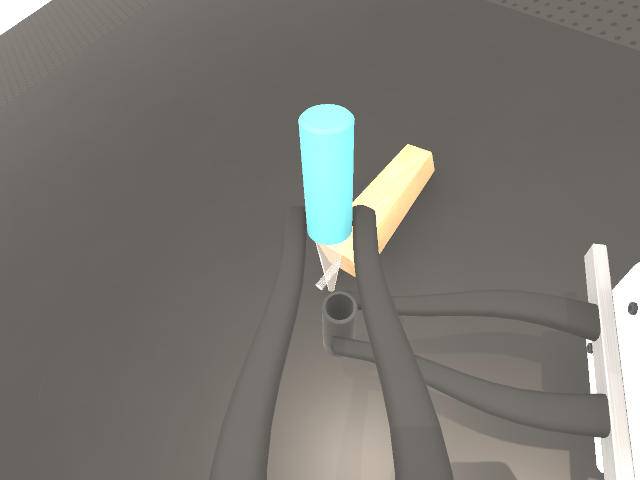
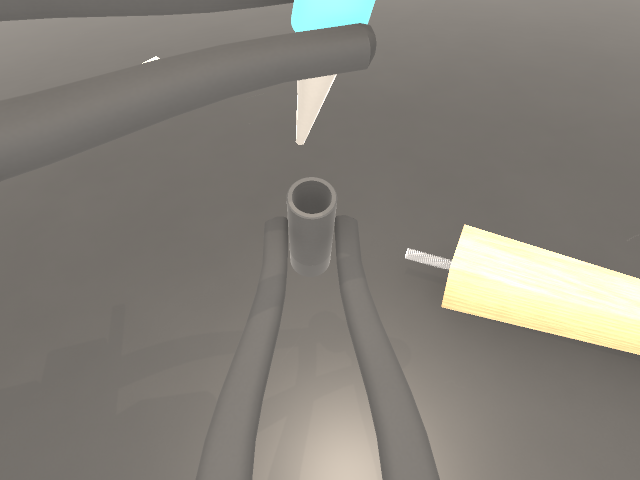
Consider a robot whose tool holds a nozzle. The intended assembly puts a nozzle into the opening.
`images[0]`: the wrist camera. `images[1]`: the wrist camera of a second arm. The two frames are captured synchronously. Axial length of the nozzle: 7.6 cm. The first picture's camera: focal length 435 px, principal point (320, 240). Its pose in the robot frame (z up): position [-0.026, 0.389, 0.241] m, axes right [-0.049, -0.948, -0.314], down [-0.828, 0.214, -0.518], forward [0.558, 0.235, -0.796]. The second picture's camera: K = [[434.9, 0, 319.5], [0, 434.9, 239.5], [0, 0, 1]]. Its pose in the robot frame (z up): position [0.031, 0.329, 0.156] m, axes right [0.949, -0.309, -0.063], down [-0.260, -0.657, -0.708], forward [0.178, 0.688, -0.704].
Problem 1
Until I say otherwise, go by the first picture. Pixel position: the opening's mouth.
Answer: (339, 306)
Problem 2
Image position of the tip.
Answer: (331, 289)
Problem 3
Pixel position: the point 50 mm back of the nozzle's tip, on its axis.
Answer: (328, 190)
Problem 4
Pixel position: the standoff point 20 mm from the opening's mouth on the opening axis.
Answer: (340, 285)
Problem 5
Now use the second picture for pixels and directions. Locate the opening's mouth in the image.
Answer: (311, 196)
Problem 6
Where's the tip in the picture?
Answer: (299, 141)
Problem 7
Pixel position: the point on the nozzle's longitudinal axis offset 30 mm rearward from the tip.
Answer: (324, 41)
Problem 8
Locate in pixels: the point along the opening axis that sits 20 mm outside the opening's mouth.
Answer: (313, 154)
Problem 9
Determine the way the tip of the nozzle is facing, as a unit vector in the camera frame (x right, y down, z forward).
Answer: [-0.21, 0.53, 0.82]
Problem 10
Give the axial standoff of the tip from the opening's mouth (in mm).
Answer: 21.8 mm
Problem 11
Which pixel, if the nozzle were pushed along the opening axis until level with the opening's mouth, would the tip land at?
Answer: (300, 189)
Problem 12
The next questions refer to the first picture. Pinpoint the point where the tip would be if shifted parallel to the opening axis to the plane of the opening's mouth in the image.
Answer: (331, 312)
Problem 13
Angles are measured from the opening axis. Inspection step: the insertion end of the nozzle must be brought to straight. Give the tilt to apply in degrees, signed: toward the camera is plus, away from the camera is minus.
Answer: -11.0°
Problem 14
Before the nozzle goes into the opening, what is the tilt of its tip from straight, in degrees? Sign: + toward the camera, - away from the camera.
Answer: +11.0°
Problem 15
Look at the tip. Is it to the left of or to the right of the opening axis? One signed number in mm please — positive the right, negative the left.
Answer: -3.6
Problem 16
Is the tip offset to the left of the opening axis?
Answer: yes
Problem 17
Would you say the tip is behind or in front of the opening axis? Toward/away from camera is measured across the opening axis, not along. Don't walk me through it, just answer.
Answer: in front
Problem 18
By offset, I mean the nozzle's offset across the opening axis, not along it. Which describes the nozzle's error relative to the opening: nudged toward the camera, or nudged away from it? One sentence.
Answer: It's nudged toward the camera.
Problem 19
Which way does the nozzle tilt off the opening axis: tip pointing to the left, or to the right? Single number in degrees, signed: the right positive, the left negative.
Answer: 1.4
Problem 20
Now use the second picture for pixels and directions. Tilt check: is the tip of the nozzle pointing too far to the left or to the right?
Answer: left
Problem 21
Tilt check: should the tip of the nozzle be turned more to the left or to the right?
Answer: right
